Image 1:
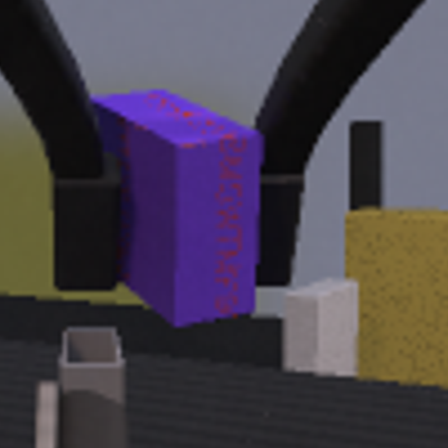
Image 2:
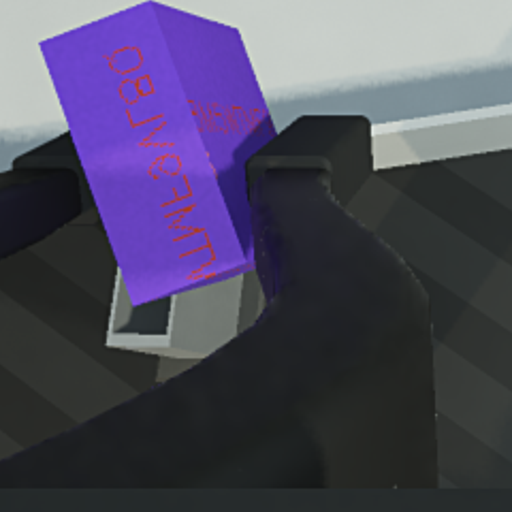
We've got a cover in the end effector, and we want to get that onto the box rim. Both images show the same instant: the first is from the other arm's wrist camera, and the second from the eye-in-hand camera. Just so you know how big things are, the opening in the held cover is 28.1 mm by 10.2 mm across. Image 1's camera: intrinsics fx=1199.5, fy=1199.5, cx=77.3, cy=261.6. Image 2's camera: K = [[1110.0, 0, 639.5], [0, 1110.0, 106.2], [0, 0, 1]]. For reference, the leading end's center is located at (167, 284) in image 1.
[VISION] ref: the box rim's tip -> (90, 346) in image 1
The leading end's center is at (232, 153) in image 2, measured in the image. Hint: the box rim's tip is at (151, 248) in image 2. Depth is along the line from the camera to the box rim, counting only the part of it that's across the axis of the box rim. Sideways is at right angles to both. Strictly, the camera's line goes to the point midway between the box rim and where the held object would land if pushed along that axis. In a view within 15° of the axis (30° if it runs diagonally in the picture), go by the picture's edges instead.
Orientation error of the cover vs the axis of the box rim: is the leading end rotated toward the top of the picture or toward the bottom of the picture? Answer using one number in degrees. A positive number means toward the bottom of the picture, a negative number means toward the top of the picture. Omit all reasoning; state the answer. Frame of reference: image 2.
-12
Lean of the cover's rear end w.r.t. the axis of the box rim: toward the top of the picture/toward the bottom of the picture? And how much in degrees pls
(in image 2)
down, 12°
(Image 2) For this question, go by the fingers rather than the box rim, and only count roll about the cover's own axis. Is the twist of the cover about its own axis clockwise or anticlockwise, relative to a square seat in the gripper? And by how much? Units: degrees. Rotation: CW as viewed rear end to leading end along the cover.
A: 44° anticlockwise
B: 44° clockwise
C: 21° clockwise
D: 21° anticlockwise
D
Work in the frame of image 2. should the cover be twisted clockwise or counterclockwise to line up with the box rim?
clockwise
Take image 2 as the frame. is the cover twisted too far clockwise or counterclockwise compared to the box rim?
counterclockwise
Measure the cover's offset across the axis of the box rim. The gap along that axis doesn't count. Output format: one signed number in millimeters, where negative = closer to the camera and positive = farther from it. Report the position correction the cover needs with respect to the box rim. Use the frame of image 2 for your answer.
6.0
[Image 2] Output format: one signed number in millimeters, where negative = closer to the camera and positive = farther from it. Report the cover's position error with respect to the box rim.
-6.0
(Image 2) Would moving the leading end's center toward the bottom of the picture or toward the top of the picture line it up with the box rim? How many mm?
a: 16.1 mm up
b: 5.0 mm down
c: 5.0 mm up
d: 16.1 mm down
d
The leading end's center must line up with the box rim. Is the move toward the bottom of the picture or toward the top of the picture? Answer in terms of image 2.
down
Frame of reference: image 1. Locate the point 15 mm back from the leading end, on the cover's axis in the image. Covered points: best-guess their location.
(168, 193)
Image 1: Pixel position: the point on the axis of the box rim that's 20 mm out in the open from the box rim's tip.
(88, 212)
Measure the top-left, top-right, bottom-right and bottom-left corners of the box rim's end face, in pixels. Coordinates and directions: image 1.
(62, 330), (116, 329), (123, 364), (61, 365)
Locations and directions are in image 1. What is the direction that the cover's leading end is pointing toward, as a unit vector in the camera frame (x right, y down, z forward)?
[0.01, 0.93, 0.36]
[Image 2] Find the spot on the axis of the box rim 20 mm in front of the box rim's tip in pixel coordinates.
(82, 221)
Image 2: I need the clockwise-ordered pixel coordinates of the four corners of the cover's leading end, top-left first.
(147, 64), (239, 29), (318, 244), (226, 279)
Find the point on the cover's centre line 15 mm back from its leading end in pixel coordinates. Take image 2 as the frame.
(187, 152)
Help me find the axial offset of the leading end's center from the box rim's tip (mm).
7.3 mm
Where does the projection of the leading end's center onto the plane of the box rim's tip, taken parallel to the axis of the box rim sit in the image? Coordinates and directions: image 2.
(251, 166)
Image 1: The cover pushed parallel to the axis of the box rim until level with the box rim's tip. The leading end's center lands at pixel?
(167, 330)
